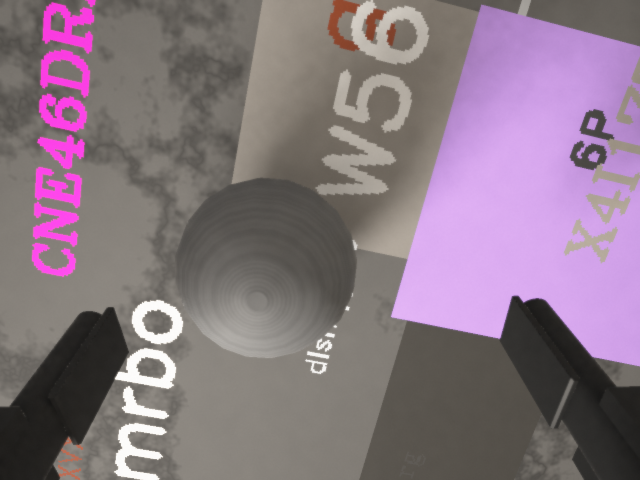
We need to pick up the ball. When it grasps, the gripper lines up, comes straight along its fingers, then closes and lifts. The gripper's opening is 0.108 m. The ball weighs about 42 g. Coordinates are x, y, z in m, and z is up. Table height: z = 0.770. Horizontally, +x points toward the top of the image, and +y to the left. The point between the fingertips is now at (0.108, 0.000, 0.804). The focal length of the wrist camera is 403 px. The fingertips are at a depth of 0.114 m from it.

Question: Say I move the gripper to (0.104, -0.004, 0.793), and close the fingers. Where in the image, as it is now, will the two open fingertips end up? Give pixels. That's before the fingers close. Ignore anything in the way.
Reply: (153, 326) and (501, 315)

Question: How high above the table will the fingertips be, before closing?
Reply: 0.023 m

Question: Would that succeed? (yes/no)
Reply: no
